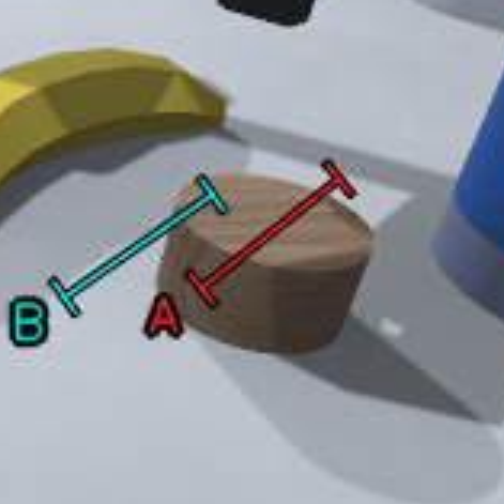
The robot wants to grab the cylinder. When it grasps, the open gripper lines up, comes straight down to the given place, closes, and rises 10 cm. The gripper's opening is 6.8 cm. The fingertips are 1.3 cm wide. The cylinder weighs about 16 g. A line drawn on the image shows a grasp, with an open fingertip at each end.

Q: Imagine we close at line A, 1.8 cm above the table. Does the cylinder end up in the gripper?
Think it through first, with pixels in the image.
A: Open fingertips: [201, 288] and [338, 179]
Way in: clear.
The fingers overlap it by 0.4 cm from their tips.
Width at the pads: 3.9 cm
Once gripped, the pads press on it head-on.
Weight: about 16 g
Center of mass: [258, 259], 0.0 cm horizontally from the middle of where it's gripped
The pads can hold that.
Answer: Yes
